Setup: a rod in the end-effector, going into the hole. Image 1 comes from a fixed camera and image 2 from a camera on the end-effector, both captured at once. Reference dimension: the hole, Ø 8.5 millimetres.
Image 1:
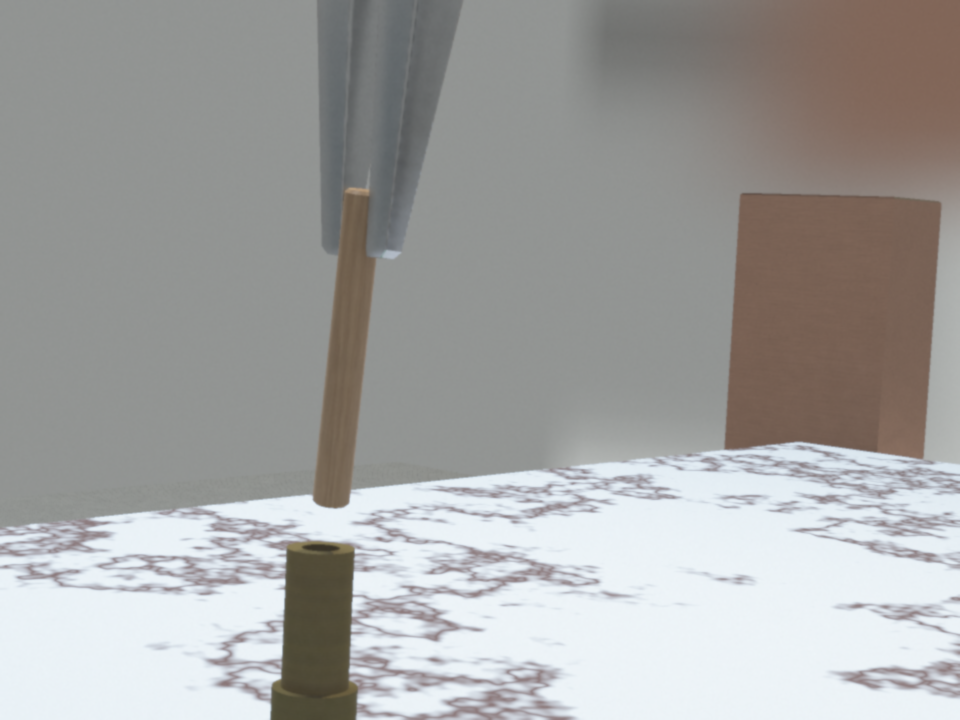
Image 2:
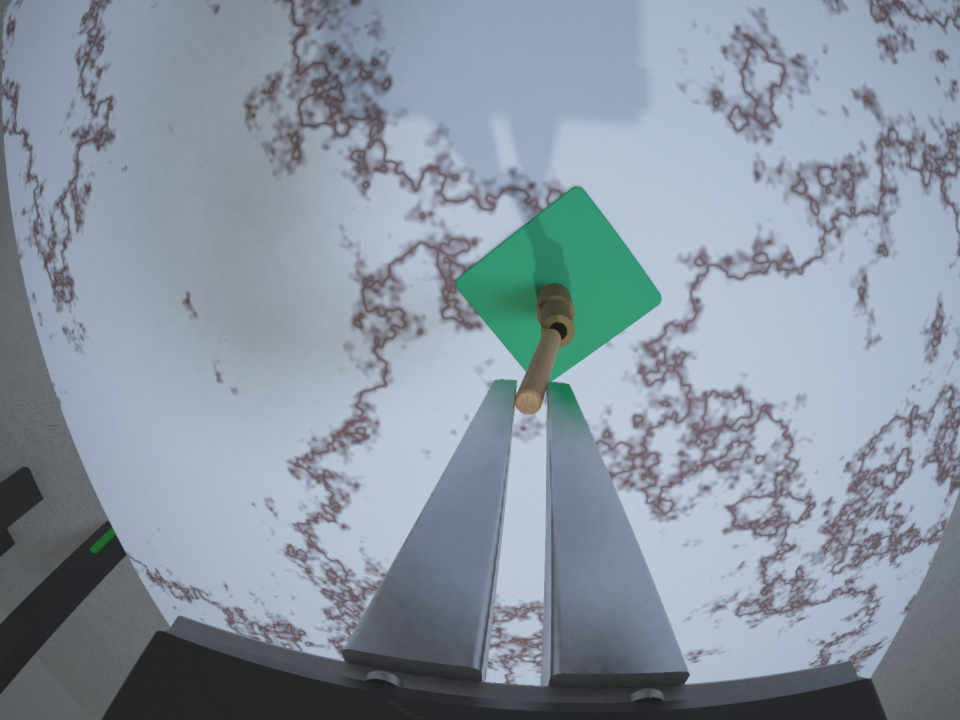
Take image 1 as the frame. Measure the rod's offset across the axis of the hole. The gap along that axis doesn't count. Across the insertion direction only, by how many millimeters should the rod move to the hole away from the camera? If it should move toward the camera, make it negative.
+3 mm
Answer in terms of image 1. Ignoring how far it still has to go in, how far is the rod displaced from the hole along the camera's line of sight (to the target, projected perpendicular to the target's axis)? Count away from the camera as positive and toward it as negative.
-3 mm
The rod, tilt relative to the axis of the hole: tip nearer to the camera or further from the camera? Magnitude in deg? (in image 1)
6° further
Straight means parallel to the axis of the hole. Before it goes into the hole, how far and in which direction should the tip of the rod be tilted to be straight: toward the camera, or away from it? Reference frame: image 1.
6° toward the camera
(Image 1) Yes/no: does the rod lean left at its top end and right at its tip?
no
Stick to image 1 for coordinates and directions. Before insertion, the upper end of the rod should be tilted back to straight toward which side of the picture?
Left
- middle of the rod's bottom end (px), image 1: (330, 504)
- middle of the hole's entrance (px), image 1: (320, 547)
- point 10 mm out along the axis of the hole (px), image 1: (322, 502)
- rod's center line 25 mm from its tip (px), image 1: (342, 391)
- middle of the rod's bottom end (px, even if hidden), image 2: (551, 337)
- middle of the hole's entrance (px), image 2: (557, 331)
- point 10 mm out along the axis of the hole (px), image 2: (558, 338)
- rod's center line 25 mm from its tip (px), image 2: (544, 356)
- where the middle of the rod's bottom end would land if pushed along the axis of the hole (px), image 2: (550, 331)
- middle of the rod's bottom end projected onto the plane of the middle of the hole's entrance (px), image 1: (328, 550)
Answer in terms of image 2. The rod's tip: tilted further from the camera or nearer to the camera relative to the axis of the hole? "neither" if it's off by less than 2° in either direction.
neither
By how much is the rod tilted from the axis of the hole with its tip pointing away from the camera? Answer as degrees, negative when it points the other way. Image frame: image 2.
1
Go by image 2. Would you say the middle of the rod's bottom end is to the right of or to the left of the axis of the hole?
left
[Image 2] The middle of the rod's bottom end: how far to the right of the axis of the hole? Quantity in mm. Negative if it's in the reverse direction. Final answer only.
-3
